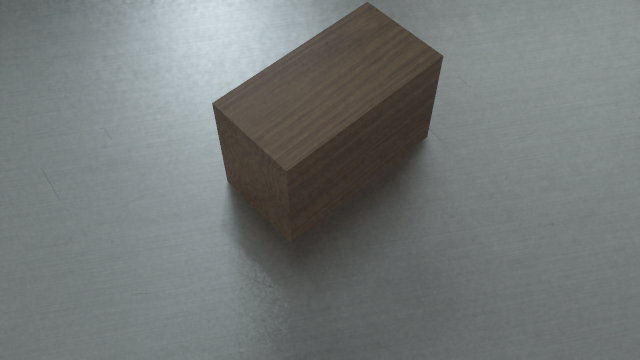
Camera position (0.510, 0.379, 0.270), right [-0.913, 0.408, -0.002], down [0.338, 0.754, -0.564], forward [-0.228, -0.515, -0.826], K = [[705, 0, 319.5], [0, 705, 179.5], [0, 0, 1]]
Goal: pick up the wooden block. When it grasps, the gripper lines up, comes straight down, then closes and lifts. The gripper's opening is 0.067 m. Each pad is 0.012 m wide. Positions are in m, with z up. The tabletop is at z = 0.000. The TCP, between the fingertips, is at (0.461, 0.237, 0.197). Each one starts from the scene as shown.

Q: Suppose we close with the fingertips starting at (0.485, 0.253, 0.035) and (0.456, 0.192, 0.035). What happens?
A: A finger hits the wooden block on the way in.

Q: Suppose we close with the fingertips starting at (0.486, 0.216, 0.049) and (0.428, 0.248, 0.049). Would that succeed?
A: No

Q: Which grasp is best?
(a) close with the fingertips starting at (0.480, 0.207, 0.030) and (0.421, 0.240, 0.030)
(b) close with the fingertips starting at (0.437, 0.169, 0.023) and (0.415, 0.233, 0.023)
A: (b)

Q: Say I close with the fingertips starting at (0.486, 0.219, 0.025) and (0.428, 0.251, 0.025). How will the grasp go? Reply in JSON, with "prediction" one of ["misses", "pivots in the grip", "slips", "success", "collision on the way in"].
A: {"prediction": "slips"}

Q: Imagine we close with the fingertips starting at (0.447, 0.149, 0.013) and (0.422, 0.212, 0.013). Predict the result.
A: A finger hits the wooden block on the way in.

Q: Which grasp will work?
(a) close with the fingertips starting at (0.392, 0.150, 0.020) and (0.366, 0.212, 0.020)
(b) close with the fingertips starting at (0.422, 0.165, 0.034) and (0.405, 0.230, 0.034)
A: (b)
